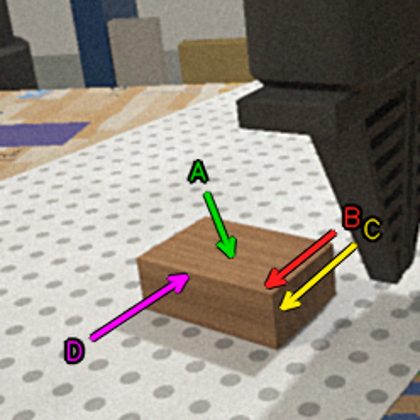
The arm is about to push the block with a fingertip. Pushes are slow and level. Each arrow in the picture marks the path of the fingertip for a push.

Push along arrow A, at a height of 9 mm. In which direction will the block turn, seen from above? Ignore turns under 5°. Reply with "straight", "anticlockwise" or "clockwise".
anticlockwise
